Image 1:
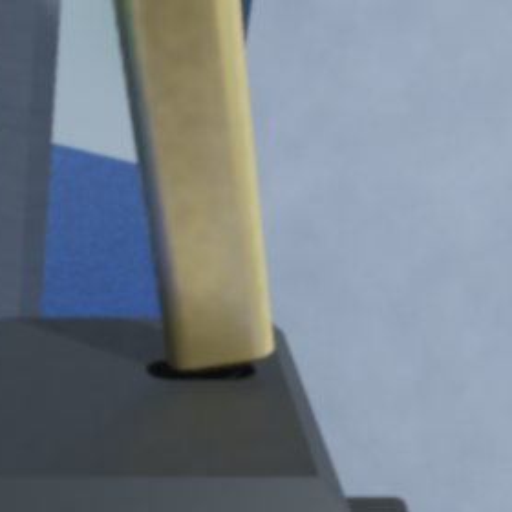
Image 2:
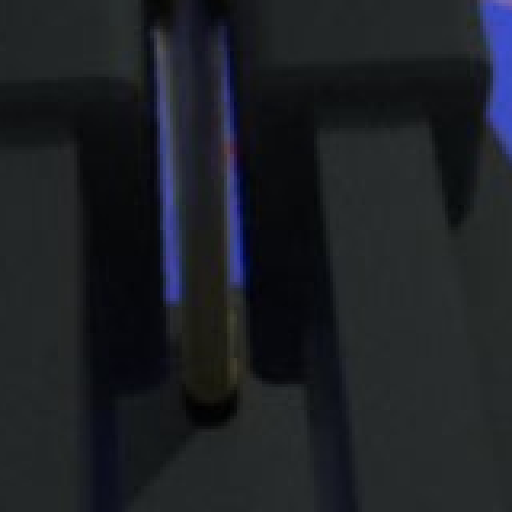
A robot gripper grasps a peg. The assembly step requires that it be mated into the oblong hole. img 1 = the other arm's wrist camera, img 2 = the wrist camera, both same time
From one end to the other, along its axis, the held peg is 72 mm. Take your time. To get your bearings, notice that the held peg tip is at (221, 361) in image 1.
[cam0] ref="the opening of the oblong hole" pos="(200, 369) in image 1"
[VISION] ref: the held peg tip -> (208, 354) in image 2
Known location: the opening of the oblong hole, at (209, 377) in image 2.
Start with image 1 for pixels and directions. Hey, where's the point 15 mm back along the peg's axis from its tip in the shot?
(192, 137)
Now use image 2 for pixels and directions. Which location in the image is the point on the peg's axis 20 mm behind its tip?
(200, 217)
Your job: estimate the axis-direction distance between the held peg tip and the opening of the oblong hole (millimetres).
0.6
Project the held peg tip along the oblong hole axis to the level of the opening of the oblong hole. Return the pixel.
(208, 359)
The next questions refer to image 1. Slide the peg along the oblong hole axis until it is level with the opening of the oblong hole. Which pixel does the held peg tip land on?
(220, 369)
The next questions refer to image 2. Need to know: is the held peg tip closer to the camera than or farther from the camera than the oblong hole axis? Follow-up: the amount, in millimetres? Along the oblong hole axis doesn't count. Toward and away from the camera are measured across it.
1.4 mm farther
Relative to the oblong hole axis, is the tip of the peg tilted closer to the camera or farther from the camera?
farther
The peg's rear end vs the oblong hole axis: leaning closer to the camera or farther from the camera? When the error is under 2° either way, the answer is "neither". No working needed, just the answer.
closer
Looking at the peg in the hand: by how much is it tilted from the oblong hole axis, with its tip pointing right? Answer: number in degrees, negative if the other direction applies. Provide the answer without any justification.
0
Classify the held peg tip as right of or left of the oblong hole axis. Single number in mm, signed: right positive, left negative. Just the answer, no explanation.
0.0
